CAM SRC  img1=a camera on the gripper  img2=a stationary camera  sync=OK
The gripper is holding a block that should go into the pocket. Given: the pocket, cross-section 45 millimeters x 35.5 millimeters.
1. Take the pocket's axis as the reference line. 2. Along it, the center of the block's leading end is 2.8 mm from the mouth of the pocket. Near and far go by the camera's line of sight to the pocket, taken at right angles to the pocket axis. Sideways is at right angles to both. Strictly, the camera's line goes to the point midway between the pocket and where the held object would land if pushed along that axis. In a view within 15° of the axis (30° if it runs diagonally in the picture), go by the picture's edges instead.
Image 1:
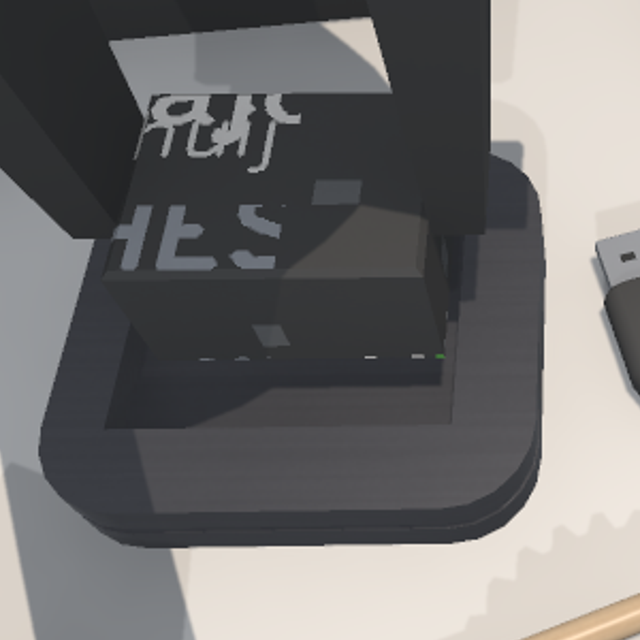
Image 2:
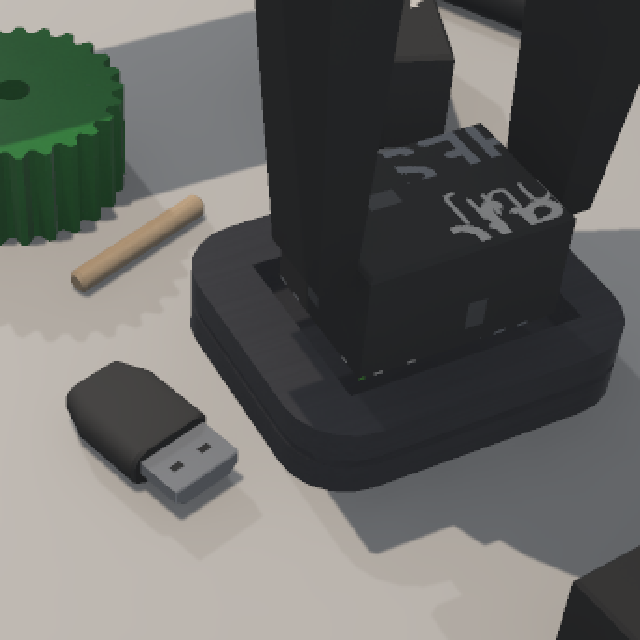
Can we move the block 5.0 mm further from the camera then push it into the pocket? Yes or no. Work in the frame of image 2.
Yes. It's already straight, so go ahead.
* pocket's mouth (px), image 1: (297, 306)
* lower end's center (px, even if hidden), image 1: (317, 270)
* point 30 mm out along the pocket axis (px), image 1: (240, 183)
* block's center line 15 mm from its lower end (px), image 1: (292, 211)
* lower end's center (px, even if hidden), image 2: (414, 298)
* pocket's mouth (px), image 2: (413, 290)
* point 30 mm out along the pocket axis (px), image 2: (434, 154)
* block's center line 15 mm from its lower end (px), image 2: (424, 231)
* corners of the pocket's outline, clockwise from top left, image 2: (252, 265), (469, 196), (582, 316), (350, 396)
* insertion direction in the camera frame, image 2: [0.03, 0.70, 0.71]
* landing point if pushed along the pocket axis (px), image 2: (412, 309)
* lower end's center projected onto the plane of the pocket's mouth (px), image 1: (321, 280)
